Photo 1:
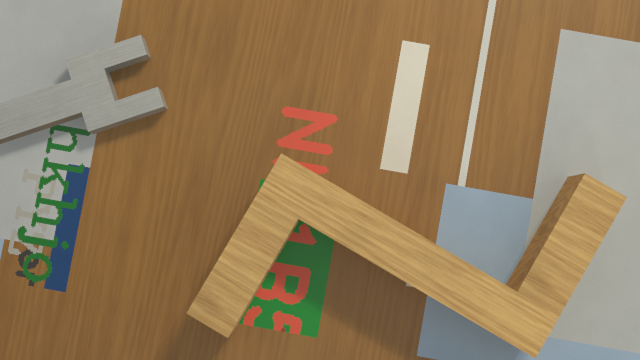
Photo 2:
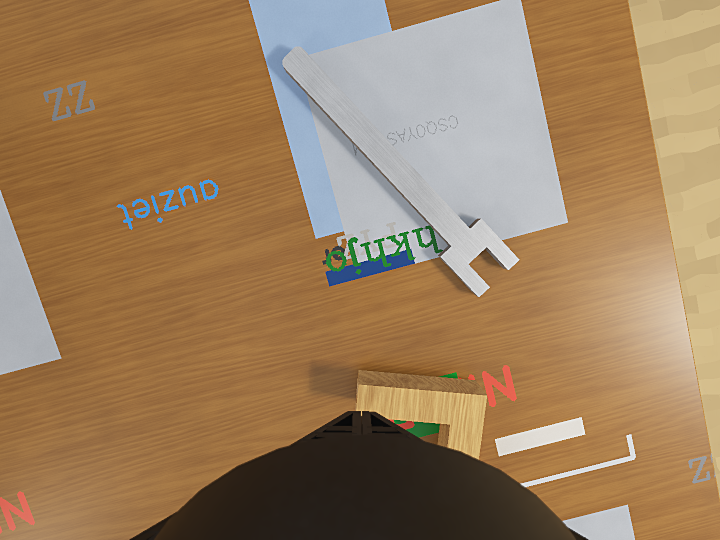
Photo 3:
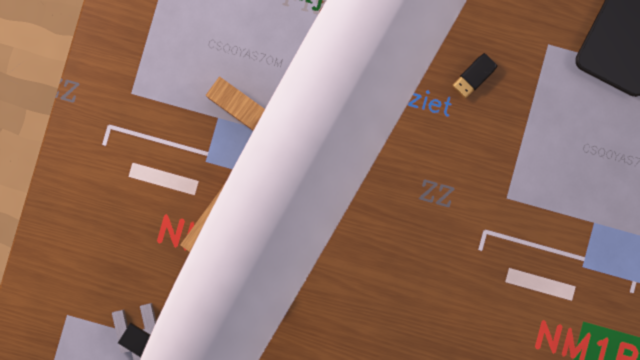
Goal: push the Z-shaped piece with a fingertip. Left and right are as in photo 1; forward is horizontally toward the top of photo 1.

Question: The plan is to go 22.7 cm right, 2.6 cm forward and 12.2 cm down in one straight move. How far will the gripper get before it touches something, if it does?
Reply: All the way
